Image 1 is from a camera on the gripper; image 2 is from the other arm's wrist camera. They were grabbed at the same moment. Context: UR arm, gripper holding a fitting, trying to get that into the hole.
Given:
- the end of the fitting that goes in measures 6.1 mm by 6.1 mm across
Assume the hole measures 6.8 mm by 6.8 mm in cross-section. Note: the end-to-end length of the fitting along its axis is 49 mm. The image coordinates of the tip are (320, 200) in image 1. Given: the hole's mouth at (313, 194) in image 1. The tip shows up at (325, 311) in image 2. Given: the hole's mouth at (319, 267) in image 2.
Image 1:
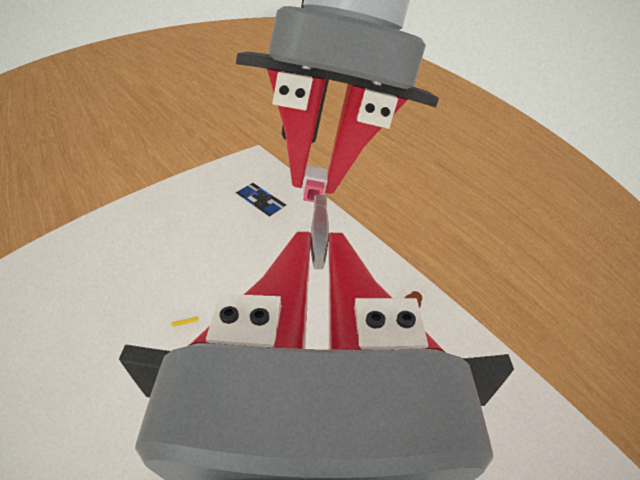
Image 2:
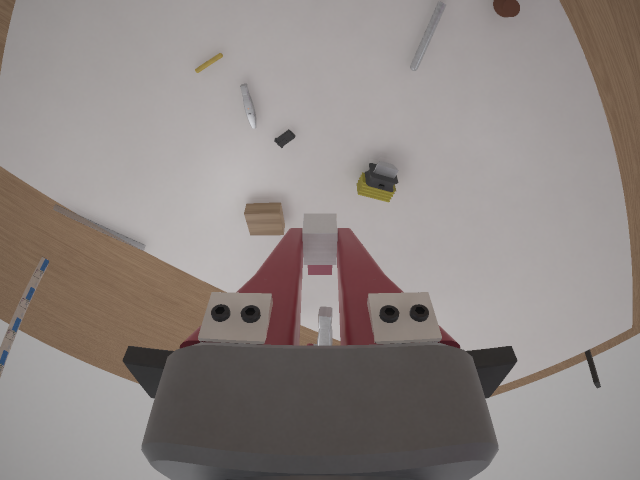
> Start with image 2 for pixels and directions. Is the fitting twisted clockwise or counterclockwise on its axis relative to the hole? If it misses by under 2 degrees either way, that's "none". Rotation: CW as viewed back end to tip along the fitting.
counterclockwise

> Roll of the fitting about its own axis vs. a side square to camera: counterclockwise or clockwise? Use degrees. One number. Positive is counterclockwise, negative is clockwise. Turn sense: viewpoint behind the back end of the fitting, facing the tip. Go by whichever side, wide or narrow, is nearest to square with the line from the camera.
7

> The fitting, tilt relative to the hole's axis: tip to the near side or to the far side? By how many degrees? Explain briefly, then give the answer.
Tip at (325, 311)
20 mm back along its center line: (324, 336)
If it were straight, that would be at (324, 336)
The difference has a component of 0.0 px to the far side
At about 1.62 px/mm, that's 0.0 / 1.62 = 0.0 mm
Its back end leans asin(0.0 / 20) = 0° that way
=> 0 degrees

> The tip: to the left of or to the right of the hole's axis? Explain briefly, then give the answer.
Tip at (325, 311), hole at (319, 267)
Gap along the axis ≈ 19.8 mm
Pushed straight in, it lands at (326, 281)
Its miss has a component of 6.1 px right
Scale that way ≈ 2.36 px/mm
Offset = 6.1 / 2.36 = 2.6 mm
=> right

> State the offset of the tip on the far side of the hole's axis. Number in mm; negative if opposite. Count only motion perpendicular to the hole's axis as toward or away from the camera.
-8.5

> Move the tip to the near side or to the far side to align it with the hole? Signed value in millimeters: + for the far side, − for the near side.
8.5

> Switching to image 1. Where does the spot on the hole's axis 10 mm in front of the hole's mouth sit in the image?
(312, 203)

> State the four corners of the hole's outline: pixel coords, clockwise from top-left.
(308, 188), (320, 190), (318, 201), (306, 198)

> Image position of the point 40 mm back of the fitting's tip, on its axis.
(319, 250)

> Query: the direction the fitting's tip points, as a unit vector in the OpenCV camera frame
[0.01, -0.59, 0.81]

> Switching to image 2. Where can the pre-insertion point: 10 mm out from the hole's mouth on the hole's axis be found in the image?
(319, 283)

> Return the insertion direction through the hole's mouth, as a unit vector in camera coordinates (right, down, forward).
[0.00, -0.78, -0.63]

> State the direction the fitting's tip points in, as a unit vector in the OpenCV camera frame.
[0.00, -0.78, -0.63]

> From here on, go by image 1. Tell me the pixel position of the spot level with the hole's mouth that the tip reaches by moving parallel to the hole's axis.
(321, 182)

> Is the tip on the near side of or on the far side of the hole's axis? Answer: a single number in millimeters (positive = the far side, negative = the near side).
-8.0

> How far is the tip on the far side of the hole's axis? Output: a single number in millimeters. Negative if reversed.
-8.0

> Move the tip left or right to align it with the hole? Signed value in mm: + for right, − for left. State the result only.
-3.8
